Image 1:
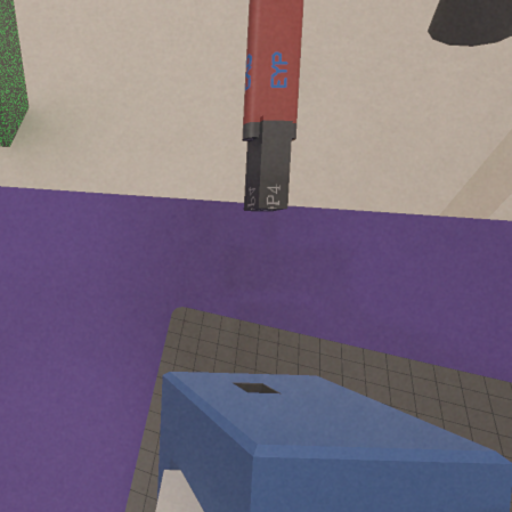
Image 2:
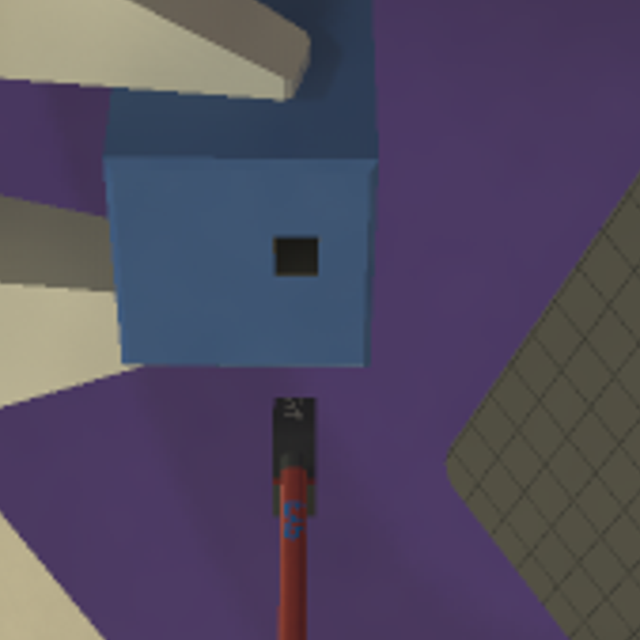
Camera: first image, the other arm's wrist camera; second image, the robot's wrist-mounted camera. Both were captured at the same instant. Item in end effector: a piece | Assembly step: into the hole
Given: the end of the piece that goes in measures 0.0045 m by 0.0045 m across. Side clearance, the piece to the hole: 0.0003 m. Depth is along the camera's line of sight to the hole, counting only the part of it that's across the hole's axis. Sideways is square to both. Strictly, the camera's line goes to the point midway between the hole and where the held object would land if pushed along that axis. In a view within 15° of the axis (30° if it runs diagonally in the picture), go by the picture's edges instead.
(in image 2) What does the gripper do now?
It's lined up and straight, so guide it straight in.

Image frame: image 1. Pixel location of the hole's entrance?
(255, 387)

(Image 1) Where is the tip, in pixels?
(264, 210)

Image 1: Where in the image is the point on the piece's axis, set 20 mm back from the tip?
(271, 80)

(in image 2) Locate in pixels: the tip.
(294, 413)

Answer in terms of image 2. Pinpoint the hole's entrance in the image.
(296, 256)

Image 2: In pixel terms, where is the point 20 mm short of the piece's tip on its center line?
(293, 542)

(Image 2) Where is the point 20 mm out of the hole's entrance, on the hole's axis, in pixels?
(295, 364)

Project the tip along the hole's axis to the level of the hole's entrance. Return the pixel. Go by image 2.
(296, 256)

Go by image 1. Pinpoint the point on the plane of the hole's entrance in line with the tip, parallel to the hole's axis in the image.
(255, 387)
